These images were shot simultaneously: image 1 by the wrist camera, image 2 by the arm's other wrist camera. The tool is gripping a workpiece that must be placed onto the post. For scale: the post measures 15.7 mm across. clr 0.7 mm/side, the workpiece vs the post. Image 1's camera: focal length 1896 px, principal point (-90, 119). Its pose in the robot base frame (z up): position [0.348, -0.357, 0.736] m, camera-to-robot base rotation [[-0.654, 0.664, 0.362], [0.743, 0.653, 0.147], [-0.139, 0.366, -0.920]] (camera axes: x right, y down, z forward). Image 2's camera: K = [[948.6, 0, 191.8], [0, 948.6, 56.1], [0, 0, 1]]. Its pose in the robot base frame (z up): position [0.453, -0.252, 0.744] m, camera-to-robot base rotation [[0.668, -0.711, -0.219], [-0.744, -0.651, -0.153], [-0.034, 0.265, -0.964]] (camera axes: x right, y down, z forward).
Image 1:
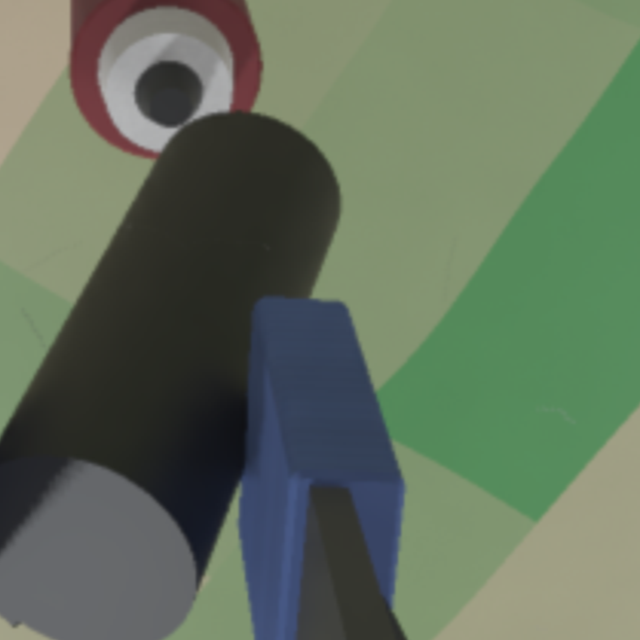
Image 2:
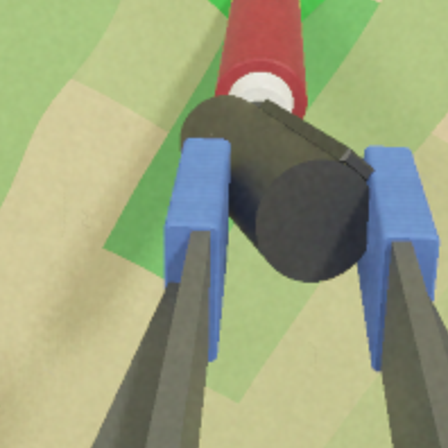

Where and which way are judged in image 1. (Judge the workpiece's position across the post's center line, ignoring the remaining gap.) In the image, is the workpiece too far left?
No
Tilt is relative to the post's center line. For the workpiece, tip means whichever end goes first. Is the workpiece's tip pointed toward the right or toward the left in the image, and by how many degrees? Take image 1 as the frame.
Toward the right, 19.1°
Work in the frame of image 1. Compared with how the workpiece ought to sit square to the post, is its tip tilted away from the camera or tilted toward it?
Toward it
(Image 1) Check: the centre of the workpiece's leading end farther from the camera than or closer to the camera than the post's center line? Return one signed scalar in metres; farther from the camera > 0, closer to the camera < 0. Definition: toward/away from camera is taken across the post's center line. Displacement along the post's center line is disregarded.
0.0049
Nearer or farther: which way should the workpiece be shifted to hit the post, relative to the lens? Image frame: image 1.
Nearer
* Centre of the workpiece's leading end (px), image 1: (246, 192)
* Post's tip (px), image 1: (170, 108)
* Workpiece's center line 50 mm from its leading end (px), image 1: (103, 496)
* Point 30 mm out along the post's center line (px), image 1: (184, 206)
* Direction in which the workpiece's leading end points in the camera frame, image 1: [0.37, -0.46, 0.80]
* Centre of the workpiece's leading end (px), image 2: (224, 139)
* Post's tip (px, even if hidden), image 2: (259, 125)
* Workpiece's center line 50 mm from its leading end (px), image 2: (300, 207)
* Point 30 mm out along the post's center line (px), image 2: (256, 183)
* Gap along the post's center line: 0.0168 m
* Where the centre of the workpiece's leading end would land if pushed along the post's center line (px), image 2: (228, 110)
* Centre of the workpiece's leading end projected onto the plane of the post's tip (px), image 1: (234, 139)
